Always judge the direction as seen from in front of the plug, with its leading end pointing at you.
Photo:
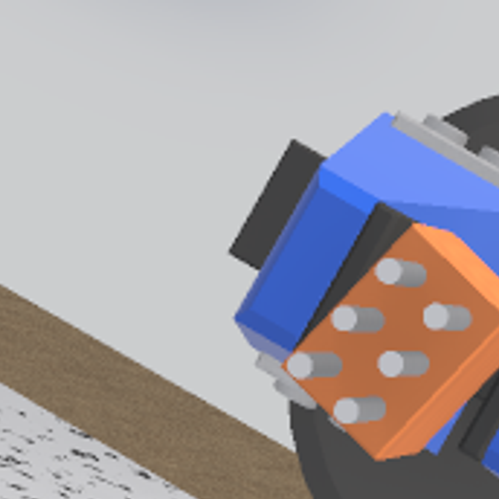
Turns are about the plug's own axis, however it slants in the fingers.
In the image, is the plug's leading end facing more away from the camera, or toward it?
Toward

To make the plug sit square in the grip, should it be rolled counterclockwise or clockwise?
Counterclockwise

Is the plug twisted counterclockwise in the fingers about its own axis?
No
